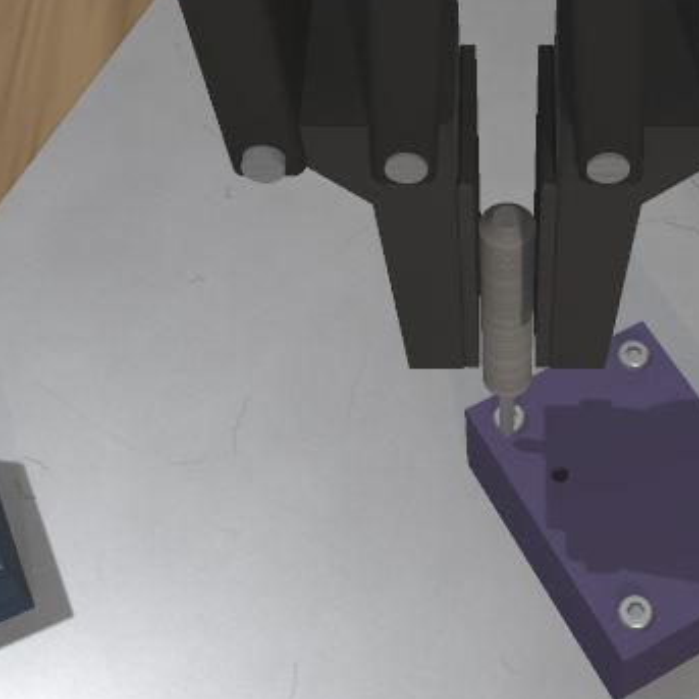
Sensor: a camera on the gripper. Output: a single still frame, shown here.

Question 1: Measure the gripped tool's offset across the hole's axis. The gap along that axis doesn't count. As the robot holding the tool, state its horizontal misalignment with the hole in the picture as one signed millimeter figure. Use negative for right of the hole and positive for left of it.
+8.9 mm
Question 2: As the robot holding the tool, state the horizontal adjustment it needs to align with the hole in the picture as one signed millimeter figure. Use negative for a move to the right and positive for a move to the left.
-8.9 mm
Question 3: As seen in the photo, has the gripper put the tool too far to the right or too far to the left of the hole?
It has put it too far to the left.
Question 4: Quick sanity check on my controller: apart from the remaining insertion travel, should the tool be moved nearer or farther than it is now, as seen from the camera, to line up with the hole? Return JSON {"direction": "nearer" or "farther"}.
{"direction": "nearer"}
